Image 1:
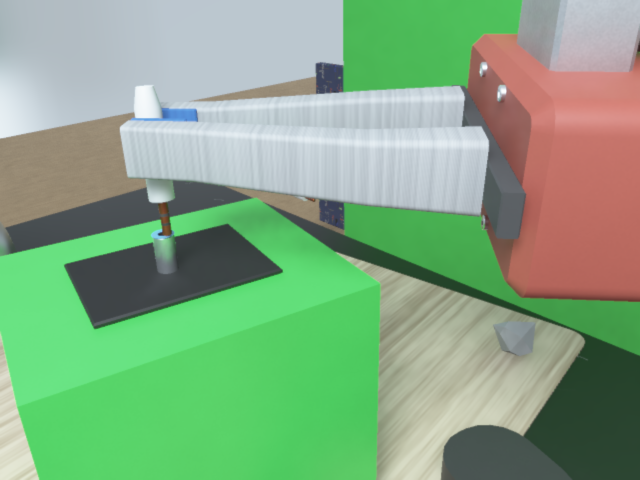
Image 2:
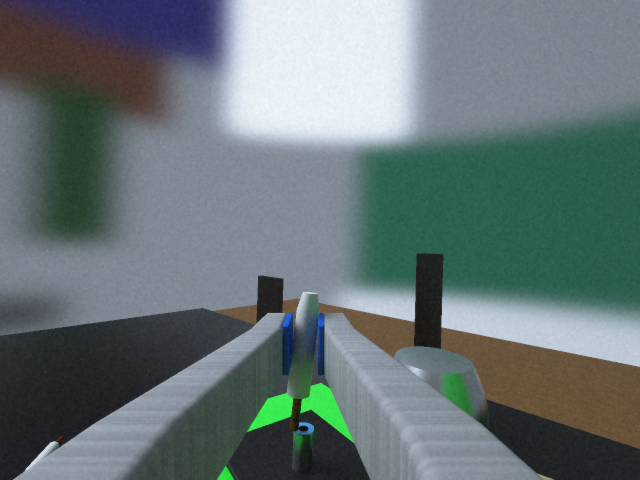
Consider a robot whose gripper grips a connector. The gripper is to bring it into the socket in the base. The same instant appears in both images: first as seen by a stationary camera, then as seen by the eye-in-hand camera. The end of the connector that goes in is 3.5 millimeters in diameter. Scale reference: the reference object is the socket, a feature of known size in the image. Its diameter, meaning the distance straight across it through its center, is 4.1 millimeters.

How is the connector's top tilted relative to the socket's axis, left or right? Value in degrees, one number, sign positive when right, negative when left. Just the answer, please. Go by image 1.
0
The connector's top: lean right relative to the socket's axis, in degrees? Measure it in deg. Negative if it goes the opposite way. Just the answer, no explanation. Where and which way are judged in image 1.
0
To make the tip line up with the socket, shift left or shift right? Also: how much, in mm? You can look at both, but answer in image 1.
Left, 1.6 mm
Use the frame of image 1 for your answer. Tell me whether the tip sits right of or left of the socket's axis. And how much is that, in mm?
Right, 1.6 mm
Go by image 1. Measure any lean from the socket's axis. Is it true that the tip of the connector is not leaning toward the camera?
No
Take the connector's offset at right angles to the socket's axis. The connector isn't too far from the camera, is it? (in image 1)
No, it isn't.
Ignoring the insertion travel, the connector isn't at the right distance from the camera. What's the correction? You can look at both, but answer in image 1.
Move it farther from the camera.
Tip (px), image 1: (167, 235)
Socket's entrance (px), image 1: (162, 233)
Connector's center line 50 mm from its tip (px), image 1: (146, 98)
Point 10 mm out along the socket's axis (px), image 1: (159, 209)
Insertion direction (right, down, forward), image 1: [0.02, 0.90, 0.43]
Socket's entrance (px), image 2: (303, 428)
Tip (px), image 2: (293, 429)
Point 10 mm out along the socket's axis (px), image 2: (304, 403)
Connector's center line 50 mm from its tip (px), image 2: (309, 302)
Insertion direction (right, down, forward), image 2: [-0.03, 1.00, -0.02]
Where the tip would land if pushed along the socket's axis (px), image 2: (293, 433)
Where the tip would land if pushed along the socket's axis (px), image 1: (168, 238)
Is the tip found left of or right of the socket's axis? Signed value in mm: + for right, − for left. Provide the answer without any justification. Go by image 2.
-3.8
